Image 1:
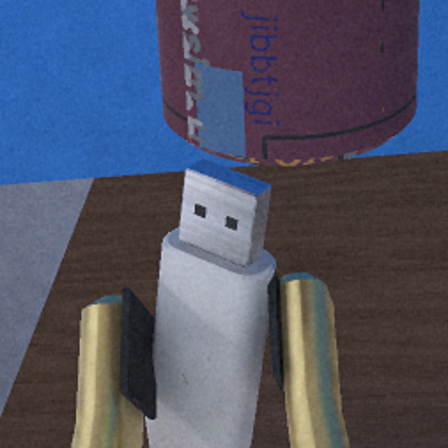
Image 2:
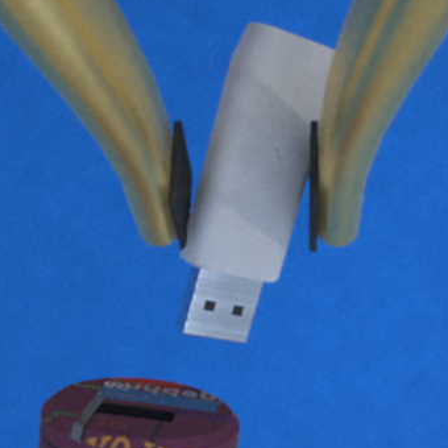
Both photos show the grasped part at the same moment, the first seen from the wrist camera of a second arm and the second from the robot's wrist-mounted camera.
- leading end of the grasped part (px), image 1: (228, 176)
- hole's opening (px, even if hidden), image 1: (293, 126)
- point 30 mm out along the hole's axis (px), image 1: (297, 320)
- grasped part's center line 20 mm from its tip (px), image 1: (214, 294)
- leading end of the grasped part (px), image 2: (210, 334)
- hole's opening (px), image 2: (136, 412)
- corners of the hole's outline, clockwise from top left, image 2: (102, 402), (176, 412), (171, 422), (94, 412)
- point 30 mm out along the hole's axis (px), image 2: (154, 232)
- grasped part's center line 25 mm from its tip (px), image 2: (249, 195)
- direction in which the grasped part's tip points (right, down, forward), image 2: [-0.28, 0.93, 0.24]
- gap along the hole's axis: 12.4 mm
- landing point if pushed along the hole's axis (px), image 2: (202, 401)
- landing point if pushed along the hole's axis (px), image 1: (224, 96)
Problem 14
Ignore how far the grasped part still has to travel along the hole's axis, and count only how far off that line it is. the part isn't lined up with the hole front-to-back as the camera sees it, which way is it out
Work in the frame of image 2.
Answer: back, away from the camera
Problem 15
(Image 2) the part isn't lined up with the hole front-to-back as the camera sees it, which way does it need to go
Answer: forward, toward the camera
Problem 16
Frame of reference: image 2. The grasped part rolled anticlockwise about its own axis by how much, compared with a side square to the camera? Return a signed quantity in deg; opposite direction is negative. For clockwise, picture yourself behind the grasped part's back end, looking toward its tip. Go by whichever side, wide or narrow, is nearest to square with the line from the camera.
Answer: 25
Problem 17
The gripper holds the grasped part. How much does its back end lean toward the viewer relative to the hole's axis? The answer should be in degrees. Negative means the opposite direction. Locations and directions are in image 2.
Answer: 1
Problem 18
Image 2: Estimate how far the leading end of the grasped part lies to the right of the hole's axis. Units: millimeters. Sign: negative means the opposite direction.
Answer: 11.0
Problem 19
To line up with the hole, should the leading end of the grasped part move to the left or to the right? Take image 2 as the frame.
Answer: left
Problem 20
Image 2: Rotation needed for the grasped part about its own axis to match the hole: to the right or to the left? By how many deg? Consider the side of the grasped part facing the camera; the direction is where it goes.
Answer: left, 27°
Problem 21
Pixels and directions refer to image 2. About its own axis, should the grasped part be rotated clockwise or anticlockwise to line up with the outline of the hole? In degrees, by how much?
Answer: clockwise, 27°
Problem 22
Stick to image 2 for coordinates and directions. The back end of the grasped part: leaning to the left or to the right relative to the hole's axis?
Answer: right
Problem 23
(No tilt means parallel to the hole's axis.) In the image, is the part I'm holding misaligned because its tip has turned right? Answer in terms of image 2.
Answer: No
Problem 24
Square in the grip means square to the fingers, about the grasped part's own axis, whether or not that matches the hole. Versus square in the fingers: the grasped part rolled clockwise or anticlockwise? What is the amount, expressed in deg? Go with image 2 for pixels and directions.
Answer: anticlockwise, 26°
